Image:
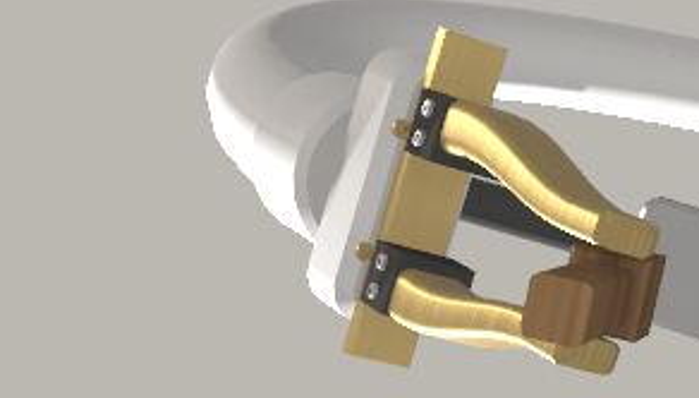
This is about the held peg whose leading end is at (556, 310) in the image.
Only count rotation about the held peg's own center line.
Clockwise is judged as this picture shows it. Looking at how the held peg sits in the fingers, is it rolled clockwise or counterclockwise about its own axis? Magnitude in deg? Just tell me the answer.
Counterclockwise, 6°

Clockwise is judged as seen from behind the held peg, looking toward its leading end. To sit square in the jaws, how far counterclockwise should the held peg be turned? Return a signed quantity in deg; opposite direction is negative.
6
